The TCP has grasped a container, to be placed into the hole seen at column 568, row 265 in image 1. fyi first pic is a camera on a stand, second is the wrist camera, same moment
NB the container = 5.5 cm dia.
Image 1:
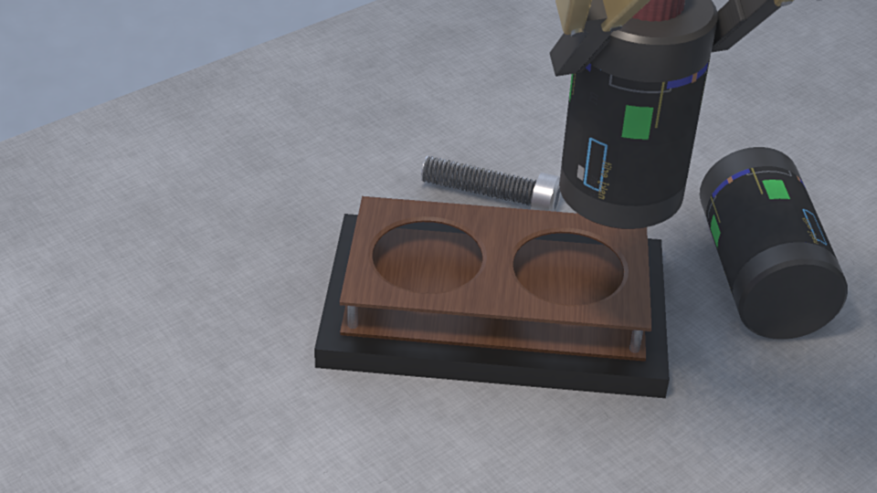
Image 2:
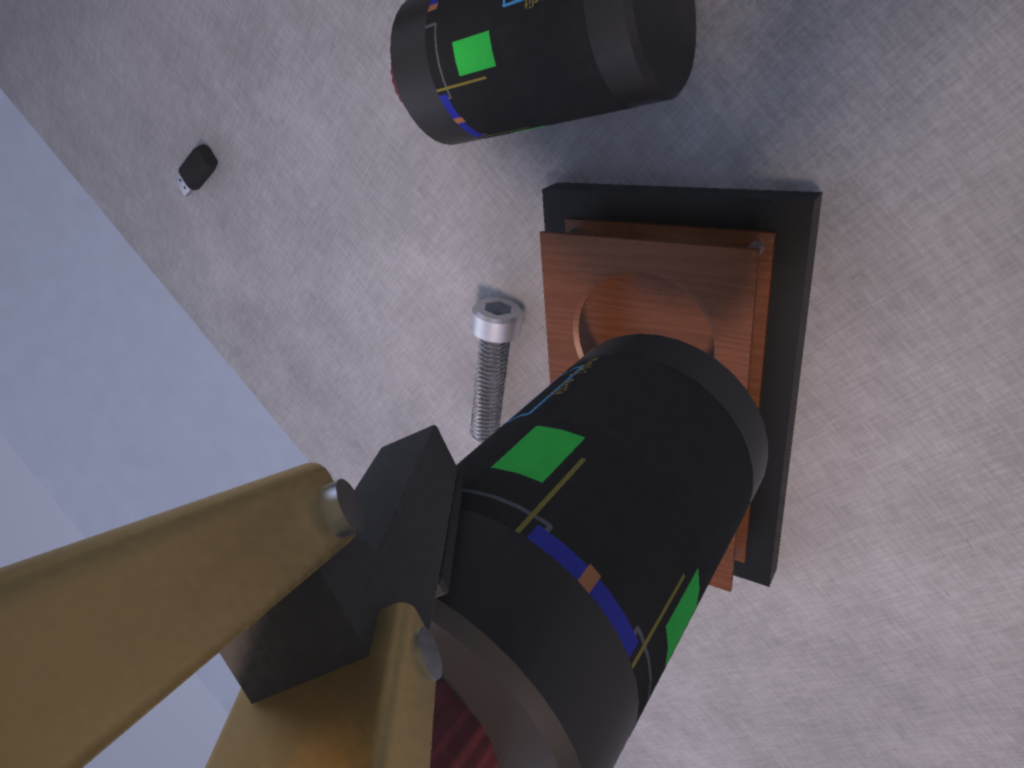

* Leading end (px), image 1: [620, 192]
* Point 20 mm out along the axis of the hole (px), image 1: [572, 235]
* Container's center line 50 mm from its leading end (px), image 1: [634, 99]
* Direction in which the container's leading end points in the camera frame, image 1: [-0.03, 0.76, 0.65]
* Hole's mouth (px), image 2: [641, 343]
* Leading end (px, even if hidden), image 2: [660, 429]
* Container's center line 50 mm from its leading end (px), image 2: [567, 545]
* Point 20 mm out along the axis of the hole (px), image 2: [619, 364]
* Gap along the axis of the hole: 79.6 mm
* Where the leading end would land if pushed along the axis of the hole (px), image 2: [749, 318]
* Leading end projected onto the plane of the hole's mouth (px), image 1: [601, 322]

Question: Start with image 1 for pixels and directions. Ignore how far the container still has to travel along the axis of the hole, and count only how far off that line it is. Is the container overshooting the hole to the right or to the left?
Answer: right

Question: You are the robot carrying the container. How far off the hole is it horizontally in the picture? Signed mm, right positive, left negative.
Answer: +19.5 mm

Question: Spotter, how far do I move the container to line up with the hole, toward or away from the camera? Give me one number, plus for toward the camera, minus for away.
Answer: -38.2 mm

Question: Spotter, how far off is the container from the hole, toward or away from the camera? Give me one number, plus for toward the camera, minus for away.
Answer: +38.2 mm

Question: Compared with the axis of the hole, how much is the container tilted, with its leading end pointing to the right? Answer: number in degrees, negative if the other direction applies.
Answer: 0

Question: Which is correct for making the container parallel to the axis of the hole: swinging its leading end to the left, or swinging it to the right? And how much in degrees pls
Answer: 0 deg
